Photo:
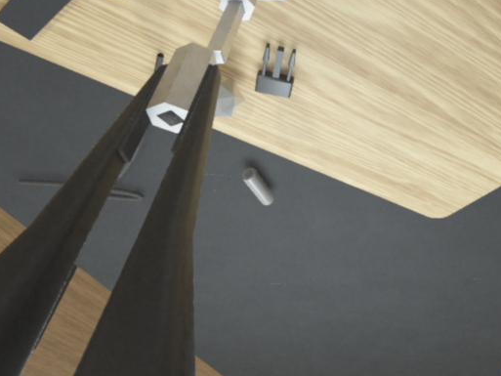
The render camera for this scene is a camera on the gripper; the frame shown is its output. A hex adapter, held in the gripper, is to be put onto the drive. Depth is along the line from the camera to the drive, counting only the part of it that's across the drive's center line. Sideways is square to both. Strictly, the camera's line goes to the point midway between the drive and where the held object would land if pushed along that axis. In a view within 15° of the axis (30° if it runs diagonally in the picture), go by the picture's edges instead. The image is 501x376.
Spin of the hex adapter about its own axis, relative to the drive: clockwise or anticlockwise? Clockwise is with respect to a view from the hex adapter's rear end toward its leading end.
Anticlockwise
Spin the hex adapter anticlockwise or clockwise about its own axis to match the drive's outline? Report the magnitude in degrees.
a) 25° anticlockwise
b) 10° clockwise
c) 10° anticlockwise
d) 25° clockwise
d
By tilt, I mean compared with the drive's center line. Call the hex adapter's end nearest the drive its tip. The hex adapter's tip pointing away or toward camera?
toward
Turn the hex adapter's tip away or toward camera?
away
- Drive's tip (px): x=214, y=57
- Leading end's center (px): x=197, y=57
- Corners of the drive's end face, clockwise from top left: x=206, y=52, x=220, y=52, x=223, y=63, x=209, y=63
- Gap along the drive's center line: 1 mm
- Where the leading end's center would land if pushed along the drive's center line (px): x=198, y=54
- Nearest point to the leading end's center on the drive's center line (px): x=213, y=60
